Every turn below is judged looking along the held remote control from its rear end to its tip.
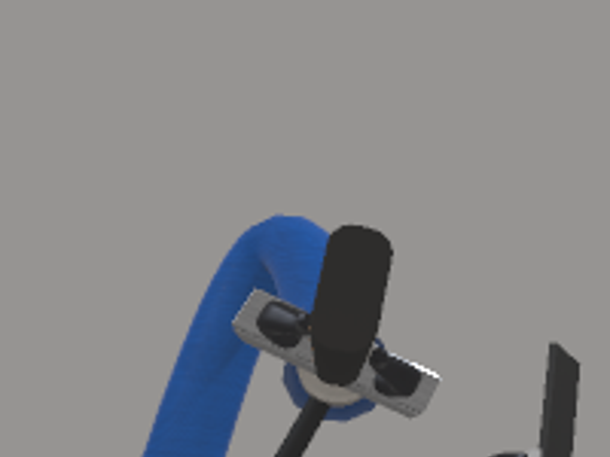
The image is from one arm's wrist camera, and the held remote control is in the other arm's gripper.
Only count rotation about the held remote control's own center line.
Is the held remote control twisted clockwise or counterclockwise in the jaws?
Clockwise
